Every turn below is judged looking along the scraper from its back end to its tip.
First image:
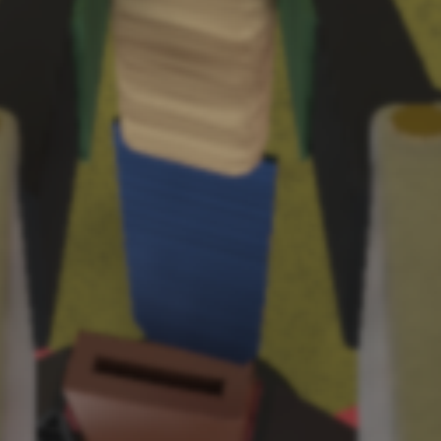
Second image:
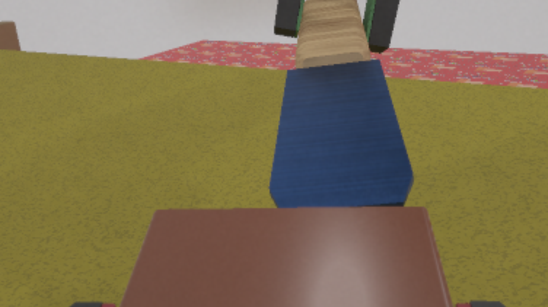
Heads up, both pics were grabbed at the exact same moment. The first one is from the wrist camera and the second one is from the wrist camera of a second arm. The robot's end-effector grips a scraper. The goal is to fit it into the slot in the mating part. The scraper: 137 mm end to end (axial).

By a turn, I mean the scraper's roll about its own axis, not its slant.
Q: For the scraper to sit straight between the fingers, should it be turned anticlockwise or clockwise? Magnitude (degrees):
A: anticlockwise, 18°
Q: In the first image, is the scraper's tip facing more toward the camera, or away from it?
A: away
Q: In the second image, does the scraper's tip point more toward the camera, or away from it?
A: toward
